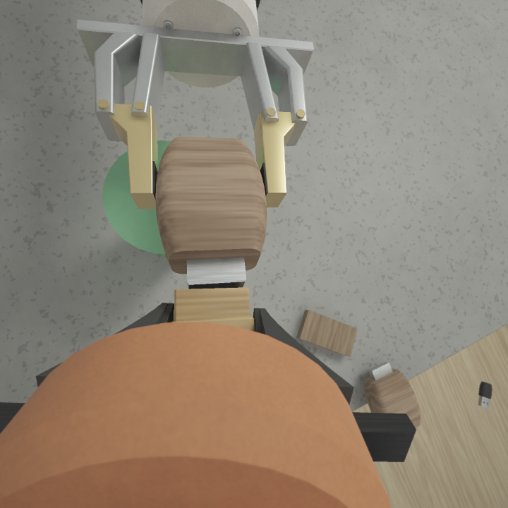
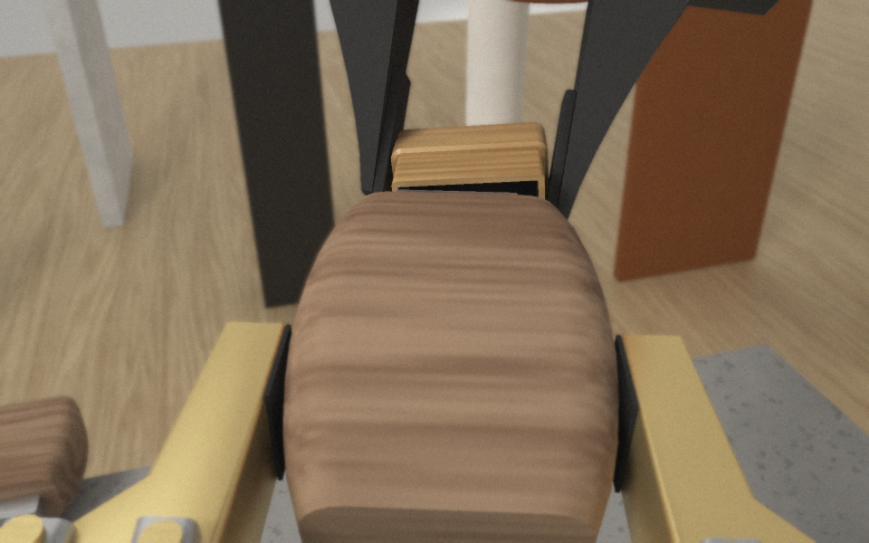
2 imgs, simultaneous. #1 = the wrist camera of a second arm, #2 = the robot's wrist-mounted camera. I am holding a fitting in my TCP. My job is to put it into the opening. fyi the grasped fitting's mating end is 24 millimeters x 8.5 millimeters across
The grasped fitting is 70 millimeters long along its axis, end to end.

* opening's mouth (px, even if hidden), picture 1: (210, 290)
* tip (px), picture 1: (217, 286)
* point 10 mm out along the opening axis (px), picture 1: (210, 266)
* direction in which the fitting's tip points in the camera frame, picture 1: [0.11, 0.91, -0.40]
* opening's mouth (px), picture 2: (469, 210)
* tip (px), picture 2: (456, 206)
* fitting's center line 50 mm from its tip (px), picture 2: (449, 424)
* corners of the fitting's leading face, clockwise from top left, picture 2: (397, 189), (516, 192), (512, 223), (398, 220)
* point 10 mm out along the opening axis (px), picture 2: (468, 235)
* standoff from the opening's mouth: 1 mm
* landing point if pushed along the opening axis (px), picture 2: (456, 203)
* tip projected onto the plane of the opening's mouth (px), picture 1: (217, 289)
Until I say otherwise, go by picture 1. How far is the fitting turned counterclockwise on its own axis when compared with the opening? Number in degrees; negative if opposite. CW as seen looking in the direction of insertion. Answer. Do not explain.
-5.6
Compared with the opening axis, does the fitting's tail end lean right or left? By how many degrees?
left, 1.9°
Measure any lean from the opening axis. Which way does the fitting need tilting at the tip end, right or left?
Left
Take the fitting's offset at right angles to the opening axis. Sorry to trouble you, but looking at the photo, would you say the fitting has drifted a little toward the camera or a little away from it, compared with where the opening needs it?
toward
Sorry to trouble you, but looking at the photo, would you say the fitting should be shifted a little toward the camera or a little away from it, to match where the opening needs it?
away
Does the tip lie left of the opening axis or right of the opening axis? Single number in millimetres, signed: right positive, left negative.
3
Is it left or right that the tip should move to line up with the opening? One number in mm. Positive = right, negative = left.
-3
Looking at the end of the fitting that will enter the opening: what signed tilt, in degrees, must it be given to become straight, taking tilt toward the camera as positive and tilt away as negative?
-13.1°
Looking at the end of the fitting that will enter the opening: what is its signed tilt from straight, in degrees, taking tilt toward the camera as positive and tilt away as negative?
13.1°
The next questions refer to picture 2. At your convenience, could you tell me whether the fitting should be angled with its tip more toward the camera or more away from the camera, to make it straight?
Away
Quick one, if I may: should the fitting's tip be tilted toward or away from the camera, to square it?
Away
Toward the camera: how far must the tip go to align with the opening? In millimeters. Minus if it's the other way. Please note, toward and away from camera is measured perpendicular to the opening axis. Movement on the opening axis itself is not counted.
-1
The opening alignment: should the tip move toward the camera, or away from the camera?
away
